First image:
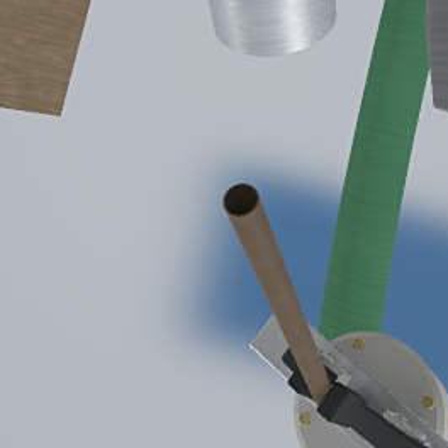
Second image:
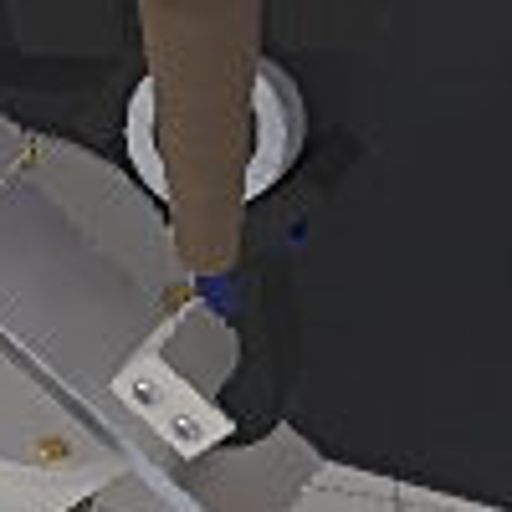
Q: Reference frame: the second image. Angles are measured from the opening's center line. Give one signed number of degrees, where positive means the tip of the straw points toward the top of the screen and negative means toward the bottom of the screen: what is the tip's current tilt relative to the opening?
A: -12
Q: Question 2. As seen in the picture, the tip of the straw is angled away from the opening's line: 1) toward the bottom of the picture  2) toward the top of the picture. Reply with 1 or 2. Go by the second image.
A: 1
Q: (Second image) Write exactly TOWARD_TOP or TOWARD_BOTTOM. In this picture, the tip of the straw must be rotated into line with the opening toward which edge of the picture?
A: TOWARD_TOP
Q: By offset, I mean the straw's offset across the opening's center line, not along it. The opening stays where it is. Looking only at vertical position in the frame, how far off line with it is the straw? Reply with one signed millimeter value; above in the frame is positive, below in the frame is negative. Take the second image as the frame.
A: -10.4 mm
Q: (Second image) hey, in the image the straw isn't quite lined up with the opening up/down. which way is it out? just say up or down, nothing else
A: down
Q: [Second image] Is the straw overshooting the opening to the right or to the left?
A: right
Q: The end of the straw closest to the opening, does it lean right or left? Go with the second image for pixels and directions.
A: It leans left.
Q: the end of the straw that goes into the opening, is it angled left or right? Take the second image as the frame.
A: left
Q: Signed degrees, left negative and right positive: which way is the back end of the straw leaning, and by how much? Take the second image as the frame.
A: +6°
